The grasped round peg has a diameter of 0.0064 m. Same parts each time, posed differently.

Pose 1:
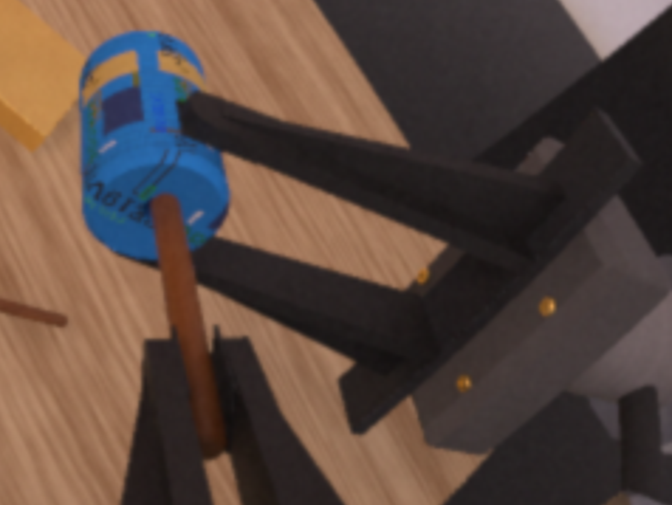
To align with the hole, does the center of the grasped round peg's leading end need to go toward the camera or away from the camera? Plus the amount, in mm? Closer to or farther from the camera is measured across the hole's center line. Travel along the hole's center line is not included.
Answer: away, 1.7 mm

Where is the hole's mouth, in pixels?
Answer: (158, 208)

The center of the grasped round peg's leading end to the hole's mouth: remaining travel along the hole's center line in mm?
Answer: 0.5 mm

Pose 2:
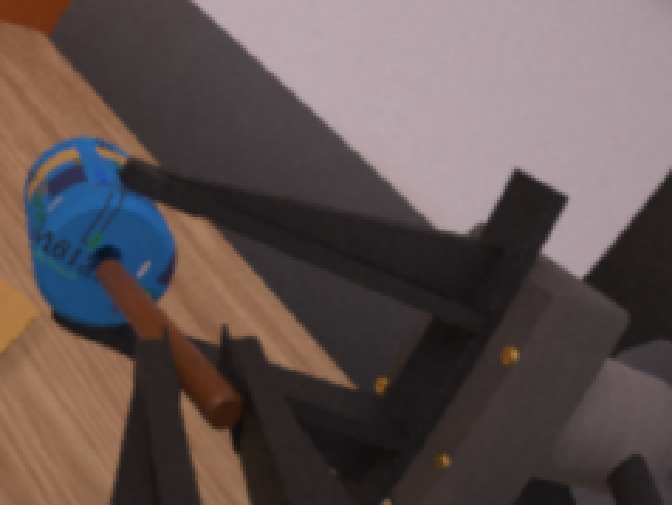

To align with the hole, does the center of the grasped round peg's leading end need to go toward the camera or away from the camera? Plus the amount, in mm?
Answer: toward, 1.5 mm

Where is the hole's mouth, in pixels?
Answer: (107, 260)

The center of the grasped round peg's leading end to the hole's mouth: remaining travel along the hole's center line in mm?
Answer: 3.2 mm

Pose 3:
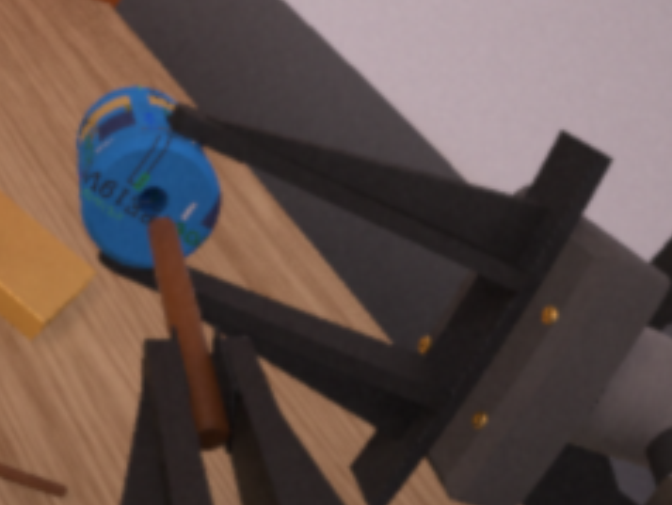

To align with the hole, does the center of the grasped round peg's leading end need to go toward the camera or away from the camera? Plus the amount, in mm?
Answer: toward, 2.6 mm

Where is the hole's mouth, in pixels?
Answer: (153, 201)

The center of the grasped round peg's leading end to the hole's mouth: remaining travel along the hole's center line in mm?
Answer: 10.2 mm

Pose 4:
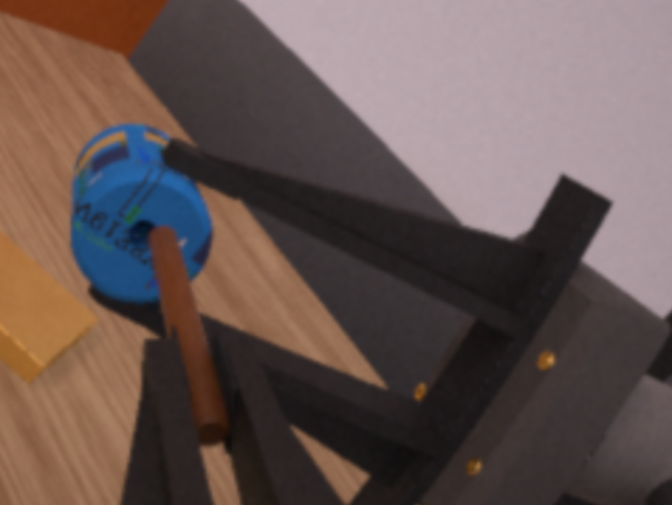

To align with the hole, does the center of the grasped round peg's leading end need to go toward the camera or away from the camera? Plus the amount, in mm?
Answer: away, 0.8 mm

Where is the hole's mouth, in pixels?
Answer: (143, 234)

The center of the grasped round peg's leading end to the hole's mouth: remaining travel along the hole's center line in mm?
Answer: 6.5 mm

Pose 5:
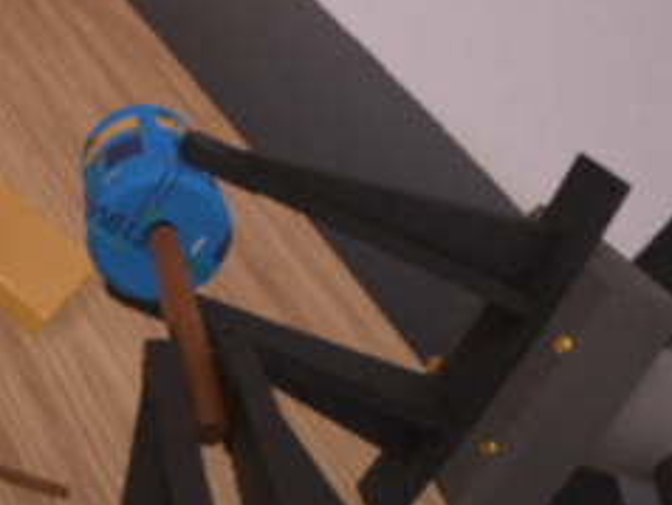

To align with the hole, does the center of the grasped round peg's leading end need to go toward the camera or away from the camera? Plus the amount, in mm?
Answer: 0.0 mm

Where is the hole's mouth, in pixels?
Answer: (161, 234)

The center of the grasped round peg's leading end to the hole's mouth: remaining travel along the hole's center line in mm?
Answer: 1.3 mm

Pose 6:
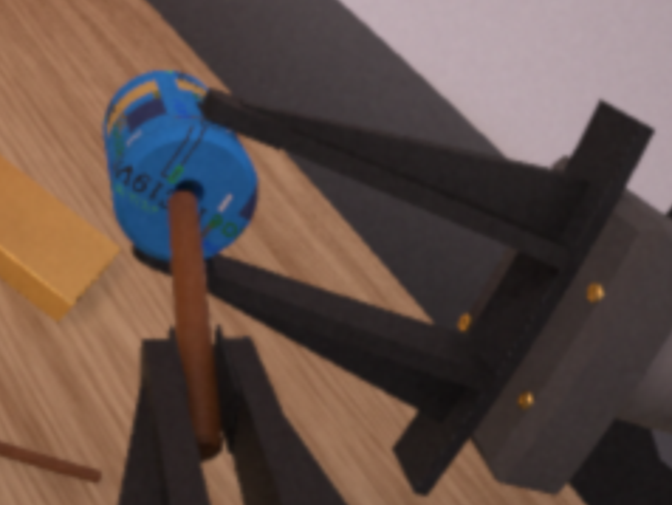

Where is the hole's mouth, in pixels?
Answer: (188, 193)

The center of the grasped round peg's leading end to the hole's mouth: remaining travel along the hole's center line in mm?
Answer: 3.4 mm

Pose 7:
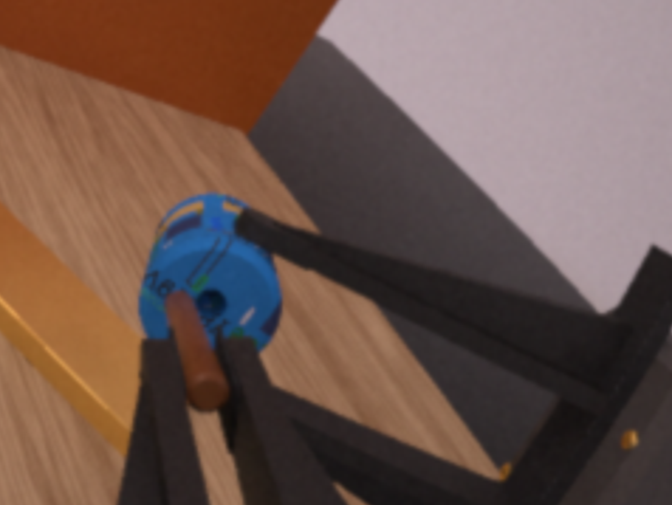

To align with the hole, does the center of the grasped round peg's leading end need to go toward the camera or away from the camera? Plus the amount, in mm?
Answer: toward, 0.5 mm

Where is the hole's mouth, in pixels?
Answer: (211, 303)

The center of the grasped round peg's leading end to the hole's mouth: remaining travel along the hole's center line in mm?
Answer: 0.5 mm

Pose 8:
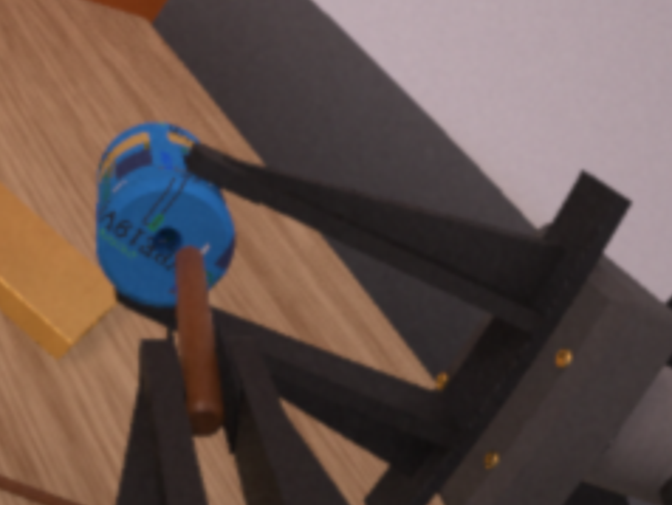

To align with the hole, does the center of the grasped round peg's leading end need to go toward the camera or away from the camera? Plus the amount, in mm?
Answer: toward, 1.2 mm

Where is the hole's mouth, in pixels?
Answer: (167, 241)

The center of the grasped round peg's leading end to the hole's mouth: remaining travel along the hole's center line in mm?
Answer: 8.6 mm
